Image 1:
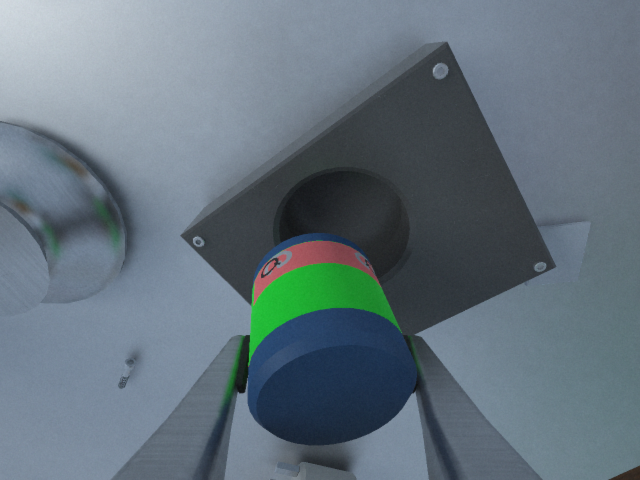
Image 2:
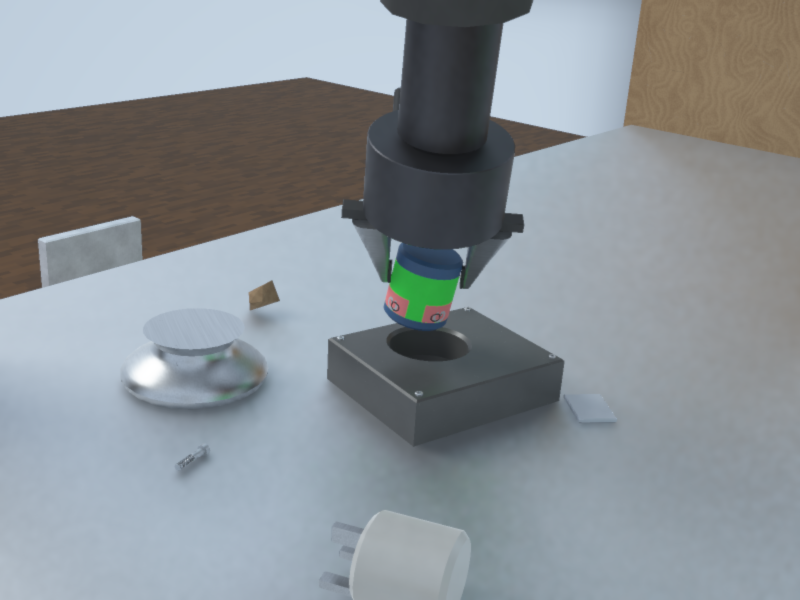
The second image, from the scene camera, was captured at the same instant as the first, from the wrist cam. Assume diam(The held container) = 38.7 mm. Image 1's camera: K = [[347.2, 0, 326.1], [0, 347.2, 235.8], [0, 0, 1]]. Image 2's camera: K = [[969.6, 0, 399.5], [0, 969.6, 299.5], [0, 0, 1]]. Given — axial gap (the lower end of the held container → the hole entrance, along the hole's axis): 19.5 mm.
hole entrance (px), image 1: (344, 236)
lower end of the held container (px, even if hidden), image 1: (313, 281)
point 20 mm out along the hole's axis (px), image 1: (345, 266)
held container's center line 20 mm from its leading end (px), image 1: (321, 325)
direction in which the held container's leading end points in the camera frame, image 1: [-0.15, -0.50, 0.85]
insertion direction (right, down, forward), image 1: [0.02, -0.46, 0.89]
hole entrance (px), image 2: (429, 342)
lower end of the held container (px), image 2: (414, 316)
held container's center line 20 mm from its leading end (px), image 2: (422, 286)
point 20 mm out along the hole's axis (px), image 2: (431, 312)
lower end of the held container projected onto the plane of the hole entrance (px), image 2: (412, 345)
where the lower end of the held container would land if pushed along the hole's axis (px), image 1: (316, 251)

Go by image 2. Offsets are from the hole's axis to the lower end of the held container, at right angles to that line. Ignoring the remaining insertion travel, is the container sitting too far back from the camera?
No.

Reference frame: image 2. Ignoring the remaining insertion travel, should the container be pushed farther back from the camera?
Yes.

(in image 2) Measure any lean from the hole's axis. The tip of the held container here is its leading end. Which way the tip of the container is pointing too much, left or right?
It points too much to the left.

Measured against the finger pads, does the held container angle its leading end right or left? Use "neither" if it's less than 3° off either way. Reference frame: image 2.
left

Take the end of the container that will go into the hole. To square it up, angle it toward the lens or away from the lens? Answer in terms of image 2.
Toward the lens

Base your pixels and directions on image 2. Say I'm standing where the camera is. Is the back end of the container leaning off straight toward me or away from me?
Toward

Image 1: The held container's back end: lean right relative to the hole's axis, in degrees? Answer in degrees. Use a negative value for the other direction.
10
